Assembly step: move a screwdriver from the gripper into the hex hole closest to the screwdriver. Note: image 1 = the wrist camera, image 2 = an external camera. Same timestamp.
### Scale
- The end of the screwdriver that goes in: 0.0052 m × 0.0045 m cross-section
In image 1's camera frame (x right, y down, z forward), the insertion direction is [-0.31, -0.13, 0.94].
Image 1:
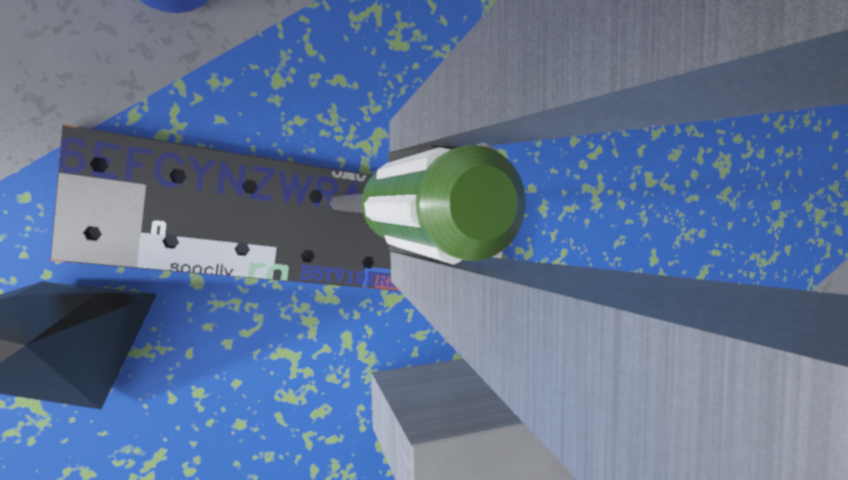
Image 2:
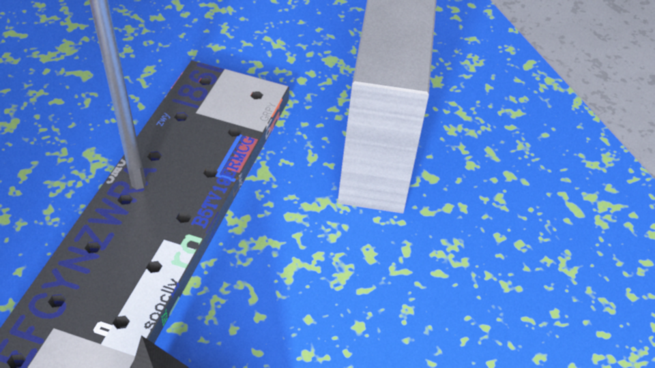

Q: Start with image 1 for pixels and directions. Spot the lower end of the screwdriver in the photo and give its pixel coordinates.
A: (336, 203)

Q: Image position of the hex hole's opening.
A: (316, 196)

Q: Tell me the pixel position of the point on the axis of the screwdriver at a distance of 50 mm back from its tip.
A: (365, 203)

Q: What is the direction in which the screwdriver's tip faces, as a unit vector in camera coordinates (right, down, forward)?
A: [-0.33, -0.07, 0.94]

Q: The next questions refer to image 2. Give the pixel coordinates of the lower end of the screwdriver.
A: (139, 185)

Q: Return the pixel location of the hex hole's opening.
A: (125, 199)

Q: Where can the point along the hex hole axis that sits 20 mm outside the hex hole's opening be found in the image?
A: (118, 159)

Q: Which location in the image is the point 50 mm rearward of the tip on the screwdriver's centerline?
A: (114, 74)

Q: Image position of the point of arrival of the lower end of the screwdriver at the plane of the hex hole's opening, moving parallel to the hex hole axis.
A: (139, 185)

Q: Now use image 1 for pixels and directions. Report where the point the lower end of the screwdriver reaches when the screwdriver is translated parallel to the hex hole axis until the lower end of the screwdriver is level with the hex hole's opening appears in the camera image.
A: (336, 203)

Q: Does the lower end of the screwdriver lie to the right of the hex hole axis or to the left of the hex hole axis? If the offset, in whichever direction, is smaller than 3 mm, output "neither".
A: right

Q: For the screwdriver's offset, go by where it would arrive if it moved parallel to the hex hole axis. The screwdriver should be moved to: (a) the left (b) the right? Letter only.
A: a

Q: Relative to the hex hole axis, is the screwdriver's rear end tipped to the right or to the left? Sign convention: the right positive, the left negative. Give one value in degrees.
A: +1

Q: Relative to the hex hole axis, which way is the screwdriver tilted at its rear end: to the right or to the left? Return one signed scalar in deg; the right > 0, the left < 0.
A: +1

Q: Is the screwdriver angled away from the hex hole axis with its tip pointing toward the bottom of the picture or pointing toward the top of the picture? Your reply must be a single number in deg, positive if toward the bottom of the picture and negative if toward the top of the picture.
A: +4

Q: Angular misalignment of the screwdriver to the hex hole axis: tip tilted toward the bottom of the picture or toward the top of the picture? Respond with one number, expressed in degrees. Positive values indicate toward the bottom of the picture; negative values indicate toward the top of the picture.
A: +4

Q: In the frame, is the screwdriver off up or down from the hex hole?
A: down

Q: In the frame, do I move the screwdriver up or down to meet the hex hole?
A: up

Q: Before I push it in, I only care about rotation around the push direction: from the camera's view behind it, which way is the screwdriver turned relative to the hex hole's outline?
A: Counterclockwise

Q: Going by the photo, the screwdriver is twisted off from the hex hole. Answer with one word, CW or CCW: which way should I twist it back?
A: CW
